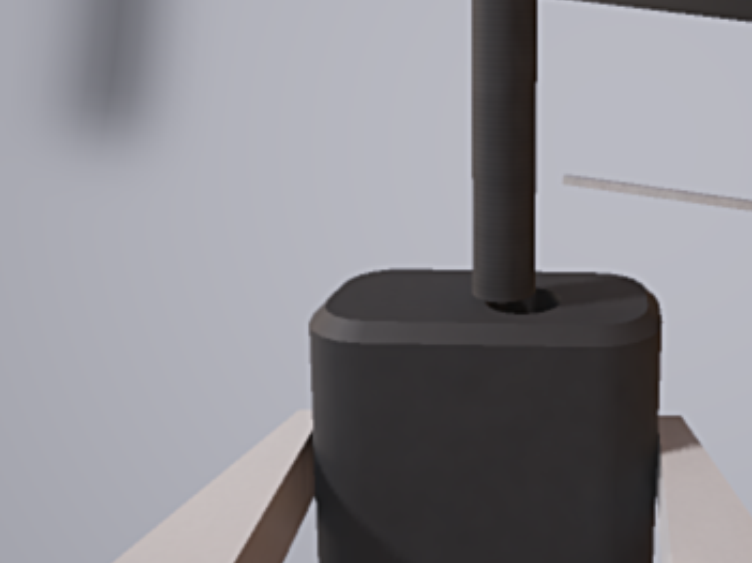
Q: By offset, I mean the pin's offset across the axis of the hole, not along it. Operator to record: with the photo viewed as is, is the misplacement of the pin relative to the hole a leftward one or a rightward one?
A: Leftward
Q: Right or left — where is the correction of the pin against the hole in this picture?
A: Right
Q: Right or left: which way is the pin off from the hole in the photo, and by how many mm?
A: Left, 2.0 mm
